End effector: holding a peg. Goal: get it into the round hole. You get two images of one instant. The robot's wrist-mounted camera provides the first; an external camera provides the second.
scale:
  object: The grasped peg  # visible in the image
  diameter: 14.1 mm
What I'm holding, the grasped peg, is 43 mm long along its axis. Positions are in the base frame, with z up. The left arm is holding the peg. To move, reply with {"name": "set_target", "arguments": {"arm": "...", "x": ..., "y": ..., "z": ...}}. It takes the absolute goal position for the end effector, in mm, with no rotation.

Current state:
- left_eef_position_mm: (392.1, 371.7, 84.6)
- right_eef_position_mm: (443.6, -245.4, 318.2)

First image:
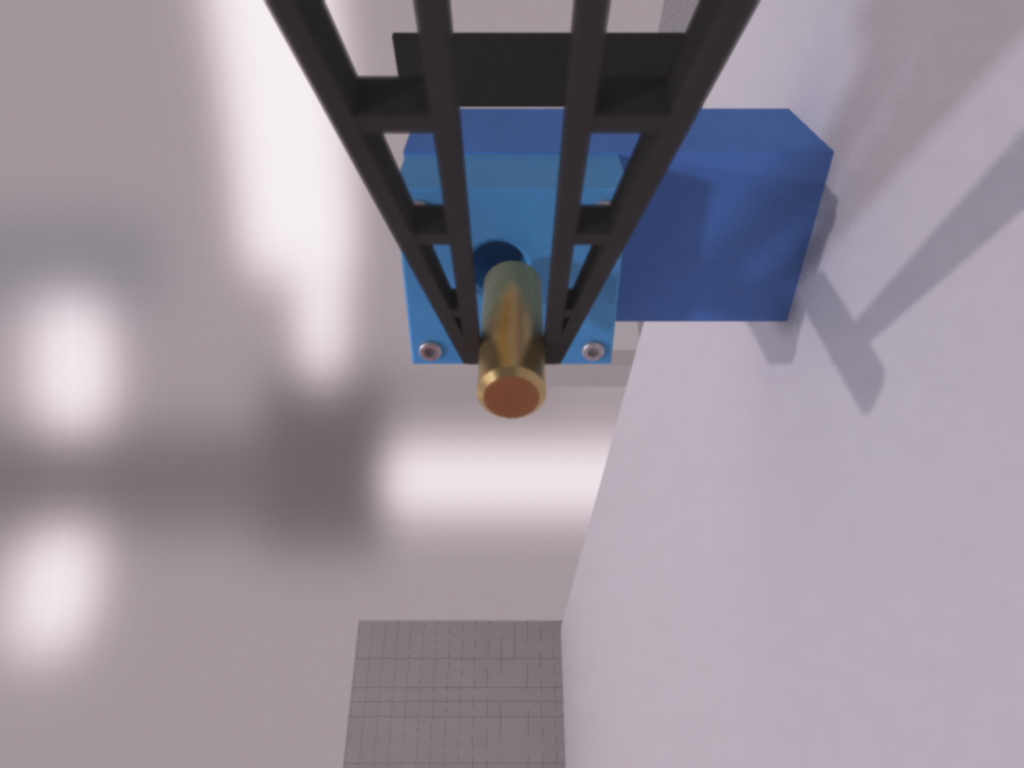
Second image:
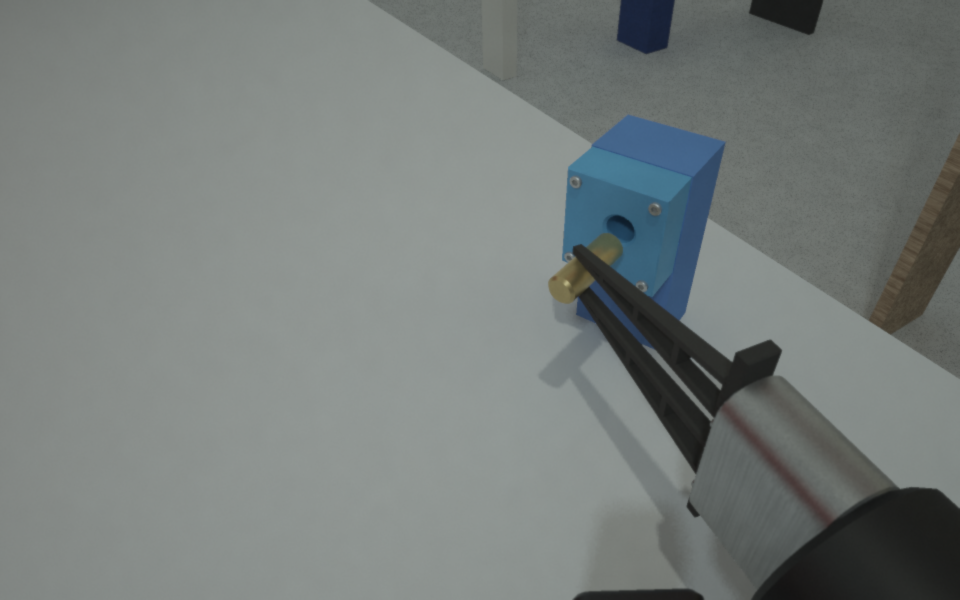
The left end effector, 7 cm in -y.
{"name": "set_target", "arguments": {"arm": "left", "x": 392.1, "y": 301.7, "z": 84.6}}
